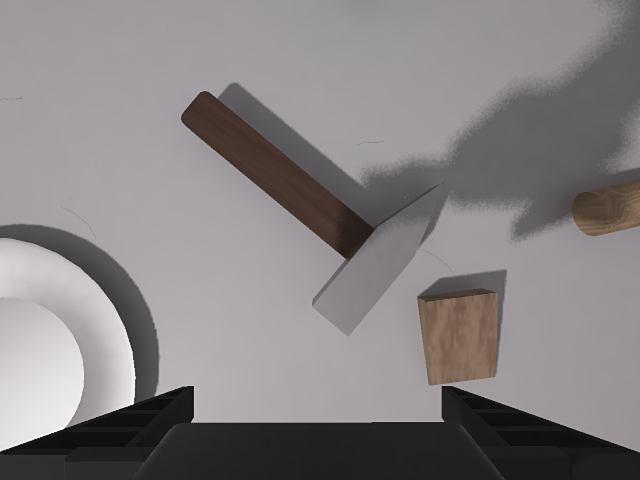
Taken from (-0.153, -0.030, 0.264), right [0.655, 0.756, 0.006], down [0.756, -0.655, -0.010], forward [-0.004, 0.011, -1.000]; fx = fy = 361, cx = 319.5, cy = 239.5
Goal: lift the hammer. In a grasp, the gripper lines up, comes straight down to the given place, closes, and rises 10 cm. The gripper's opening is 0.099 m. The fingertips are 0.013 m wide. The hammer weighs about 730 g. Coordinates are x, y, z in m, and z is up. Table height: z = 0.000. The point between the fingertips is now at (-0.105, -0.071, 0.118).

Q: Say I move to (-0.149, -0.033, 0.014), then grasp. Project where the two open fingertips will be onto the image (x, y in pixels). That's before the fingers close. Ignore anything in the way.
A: (246, 251) and (389, 251)

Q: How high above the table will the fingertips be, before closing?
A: 0.014 m

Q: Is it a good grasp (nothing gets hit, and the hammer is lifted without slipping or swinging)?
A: No

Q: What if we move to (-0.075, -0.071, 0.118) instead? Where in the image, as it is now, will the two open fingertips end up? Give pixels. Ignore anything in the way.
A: (243, 459) and (490, 458)

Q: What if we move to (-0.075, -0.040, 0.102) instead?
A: (304, 390) and (525, 390)

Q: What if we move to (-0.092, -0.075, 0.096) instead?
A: (221, 407) and (436, 407)

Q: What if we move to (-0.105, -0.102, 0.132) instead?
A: (115, 475) and (389, 474)

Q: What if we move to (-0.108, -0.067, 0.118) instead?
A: (196, 390) and (443, 390)

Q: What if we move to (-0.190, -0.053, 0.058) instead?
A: (157, 222) and (331, 222)

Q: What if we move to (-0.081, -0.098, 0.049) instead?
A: (226, 411) and (393, 411)
